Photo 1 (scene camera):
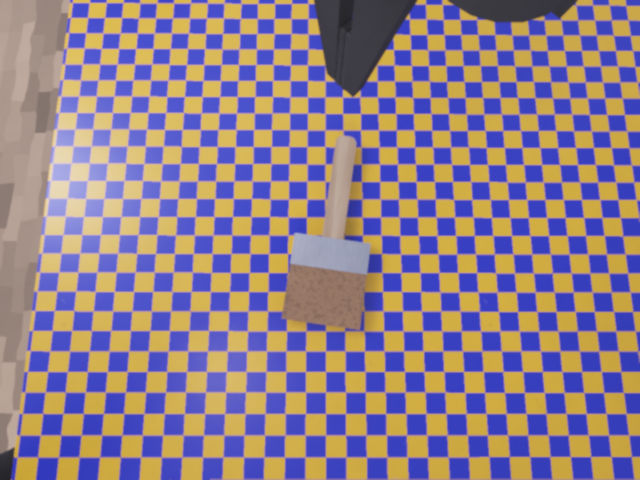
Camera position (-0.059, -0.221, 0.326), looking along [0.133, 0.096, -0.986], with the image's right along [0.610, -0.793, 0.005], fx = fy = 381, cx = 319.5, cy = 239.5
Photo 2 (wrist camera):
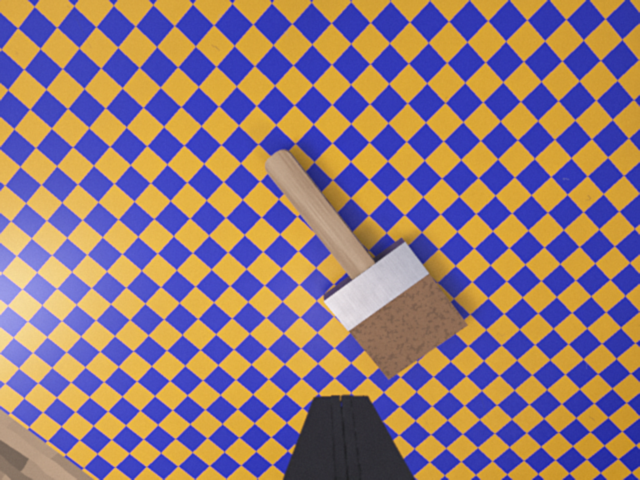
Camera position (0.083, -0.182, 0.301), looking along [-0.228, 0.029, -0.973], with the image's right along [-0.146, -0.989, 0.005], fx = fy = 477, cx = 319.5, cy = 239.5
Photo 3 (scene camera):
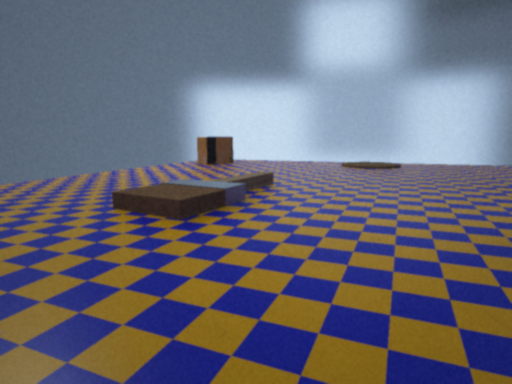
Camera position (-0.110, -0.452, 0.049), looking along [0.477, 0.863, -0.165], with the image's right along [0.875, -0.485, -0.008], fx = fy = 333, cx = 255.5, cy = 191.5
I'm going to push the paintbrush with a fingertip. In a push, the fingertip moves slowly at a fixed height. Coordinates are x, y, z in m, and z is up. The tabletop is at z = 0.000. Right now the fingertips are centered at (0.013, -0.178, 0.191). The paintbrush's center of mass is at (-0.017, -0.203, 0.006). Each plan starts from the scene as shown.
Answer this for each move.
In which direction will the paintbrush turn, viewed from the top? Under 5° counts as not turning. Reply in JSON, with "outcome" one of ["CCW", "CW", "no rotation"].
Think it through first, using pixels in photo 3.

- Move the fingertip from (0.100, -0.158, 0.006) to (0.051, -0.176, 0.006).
Center of mass: (206, 190)
Path: (293, 176) to (263, 181)
Looking along the push, its line passes 0.001 m right of the center of mass.
That leaves almost no lever to turn it.
Answer: {"outcome": "no rotation"}

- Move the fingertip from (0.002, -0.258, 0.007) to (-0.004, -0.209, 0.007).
Center of mass: (206, 190)
Path: (262, 198) to (225, 189)
Looking along the push, its line passes 0.013 m right of the center of mass.
Pushing on the right turns it counterclockwise.
Answer: {"outcome": "CCW"}

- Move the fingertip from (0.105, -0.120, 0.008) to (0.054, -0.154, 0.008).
Center of mass: (206, 190)
Path: (278, 170) to (255, 176)
Looking along the push, its line passes 0.001 m right of the center of mass.
That leaves almost no lever to turn it.
Answer: {"outcome": "no rotation"}

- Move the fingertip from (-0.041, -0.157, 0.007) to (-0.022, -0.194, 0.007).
Center of mass: (206, 190)
Path: (162, 184) to (196, 188)
The line of the push goes through the center of mass.
That leaves almost no lever to turn it.
Answer: {"outcome": "no rotation"}

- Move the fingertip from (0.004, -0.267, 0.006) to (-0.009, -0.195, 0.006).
Center of mass: (206, 190)
Path: (271, 201) to (212, 189)
Looking along the push, its line passes 0.010 m right of the center of mass.
Pushing on the right turns it counterclockwise.
Answer: {"outcome": "CCW"}

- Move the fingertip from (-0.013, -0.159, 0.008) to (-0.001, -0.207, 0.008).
Center of mass: (206, 190)
Path: (193, 182) to (227, 188)
Looking along the push, its line passes 0.015 m left of the center of mass.
Pushing on the left turns it clockwise.
Answer: {"outcome": "CW"}
